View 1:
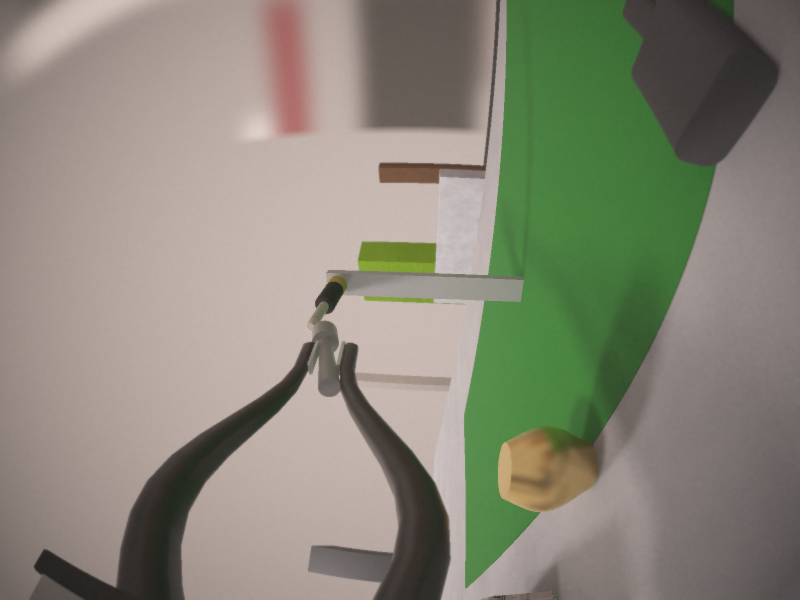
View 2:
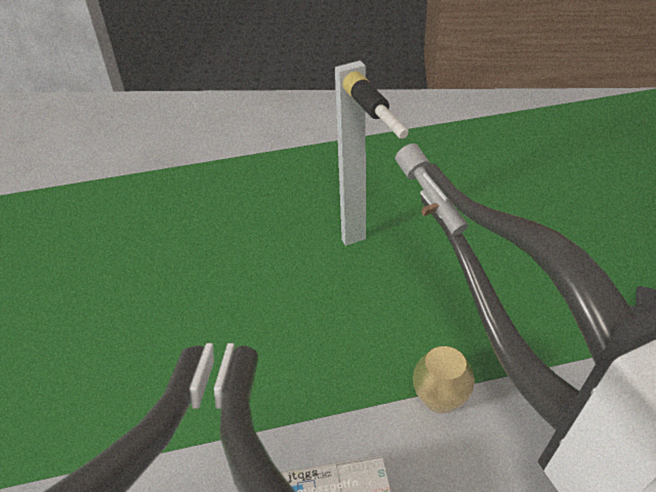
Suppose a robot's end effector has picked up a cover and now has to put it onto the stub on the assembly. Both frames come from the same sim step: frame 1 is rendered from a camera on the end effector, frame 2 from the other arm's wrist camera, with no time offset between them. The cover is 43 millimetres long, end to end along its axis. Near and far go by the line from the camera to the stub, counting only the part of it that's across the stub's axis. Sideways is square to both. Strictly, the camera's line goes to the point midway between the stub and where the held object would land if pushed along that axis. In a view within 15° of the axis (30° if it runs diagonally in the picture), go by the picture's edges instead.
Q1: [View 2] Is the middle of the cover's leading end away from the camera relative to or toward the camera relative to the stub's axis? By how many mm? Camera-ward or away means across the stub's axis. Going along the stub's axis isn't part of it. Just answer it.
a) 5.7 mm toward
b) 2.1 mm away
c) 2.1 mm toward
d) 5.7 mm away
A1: d

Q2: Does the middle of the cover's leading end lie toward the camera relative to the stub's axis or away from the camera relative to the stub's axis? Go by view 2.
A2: Away
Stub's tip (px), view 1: [310, 327]
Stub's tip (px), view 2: [403, 134]
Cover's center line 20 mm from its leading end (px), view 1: [326, 354]
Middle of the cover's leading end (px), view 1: [324, 332]
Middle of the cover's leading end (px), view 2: [406, 152]
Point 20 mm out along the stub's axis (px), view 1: [295, 350]
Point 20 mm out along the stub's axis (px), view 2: [427, 158]
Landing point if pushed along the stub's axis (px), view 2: [402, 148]

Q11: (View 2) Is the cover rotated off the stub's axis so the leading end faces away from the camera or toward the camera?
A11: Toward

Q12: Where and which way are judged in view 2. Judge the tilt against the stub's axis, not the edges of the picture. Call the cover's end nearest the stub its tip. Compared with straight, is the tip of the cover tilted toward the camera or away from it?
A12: The tip is tilted 17° toward the camera.
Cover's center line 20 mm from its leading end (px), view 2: [430, 187]

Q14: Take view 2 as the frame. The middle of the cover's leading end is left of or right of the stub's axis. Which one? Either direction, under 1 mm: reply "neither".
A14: Left
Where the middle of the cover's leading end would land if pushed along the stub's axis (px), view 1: [326, 328]
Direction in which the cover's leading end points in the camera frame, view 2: [-0.46, -0.79, 0.41]

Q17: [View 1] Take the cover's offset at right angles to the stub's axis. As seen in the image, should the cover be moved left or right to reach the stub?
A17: Left

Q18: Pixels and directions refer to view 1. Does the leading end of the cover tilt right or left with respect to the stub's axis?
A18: Left
